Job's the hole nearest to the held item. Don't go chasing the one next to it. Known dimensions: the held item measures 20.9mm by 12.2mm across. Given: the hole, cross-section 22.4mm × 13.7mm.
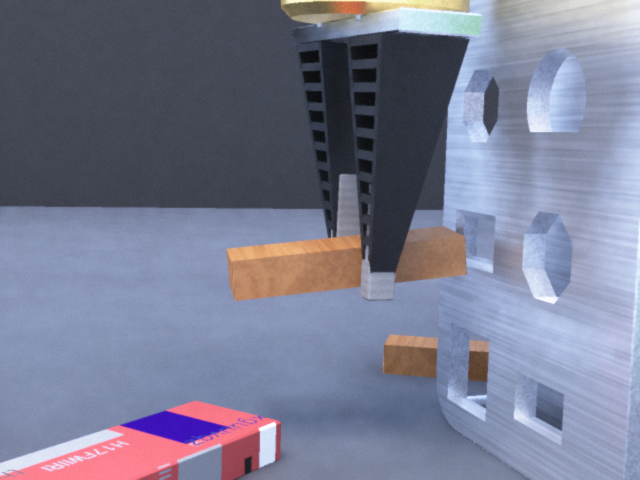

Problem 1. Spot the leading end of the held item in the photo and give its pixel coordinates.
(455, 249)

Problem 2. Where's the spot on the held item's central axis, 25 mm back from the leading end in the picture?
(379, 257)

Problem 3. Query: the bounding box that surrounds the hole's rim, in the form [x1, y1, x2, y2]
[456, 215, 492, 265]

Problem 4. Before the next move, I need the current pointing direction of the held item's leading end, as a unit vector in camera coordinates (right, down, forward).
[0.98, -0.10, 0.15]

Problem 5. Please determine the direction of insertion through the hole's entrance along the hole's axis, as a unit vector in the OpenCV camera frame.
[0.95, 0.00, 0.31]

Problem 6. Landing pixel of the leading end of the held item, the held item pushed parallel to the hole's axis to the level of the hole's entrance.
(473, 249)

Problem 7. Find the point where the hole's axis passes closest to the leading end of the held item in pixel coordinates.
(456, 239)

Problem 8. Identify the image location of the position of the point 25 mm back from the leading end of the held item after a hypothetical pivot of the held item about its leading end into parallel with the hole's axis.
(383, 250)

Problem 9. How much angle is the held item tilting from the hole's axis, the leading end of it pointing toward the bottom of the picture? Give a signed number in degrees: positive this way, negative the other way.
-5.6

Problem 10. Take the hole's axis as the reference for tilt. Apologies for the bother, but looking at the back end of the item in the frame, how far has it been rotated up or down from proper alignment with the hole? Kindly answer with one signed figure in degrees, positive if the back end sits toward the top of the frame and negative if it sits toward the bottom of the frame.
-5.6°

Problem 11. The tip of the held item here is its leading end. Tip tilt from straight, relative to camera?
9.8° toward the camera.

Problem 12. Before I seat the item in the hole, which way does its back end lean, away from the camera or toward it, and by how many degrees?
Away from the camera, by 9.8 degrees.
